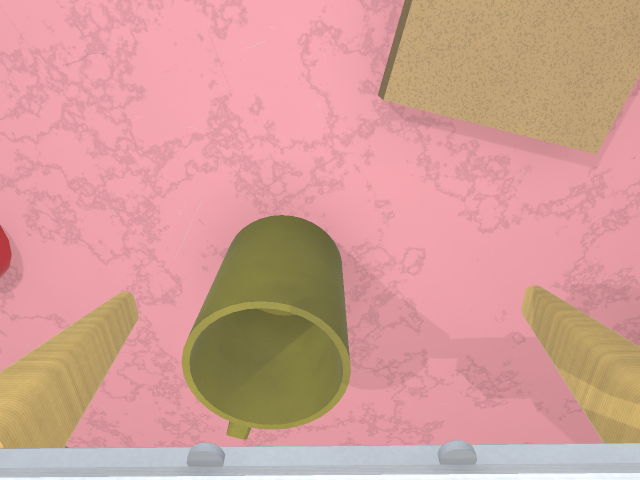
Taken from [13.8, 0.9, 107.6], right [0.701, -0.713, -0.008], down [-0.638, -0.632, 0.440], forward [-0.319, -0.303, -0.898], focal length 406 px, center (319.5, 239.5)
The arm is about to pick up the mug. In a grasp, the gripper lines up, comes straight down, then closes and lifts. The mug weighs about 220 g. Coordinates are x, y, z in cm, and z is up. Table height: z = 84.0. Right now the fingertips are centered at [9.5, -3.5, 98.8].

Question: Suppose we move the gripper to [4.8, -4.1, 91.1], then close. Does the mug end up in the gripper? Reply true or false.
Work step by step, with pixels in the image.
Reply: Open fingertips: [158, 275] and [372, 272]
Their height above the table: 7.1 cm
Way in: clear.
The fingers overlap it by 2.3 cm from their tips.
They meet a corner or a slope.
That's too steep for friction to hold.
Answer: false
